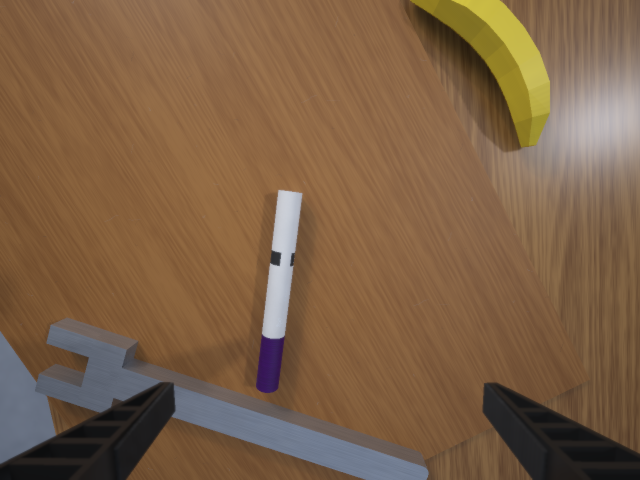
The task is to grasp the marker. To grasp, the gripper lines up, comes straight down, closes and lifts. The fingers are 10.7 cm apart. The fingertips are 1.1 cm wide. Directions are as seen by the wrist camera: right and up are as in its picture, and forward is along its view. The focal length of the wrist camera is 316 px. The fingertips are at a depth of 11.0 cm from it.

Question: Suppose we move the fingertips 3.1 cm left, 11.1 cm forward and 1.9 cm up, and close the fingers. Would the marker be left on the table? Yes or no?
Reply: No

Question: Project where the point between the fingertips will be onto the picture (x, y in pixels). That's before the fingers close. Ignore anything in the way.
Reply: [279, 291]

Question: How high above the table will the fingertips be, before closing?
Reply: 0.7 cm
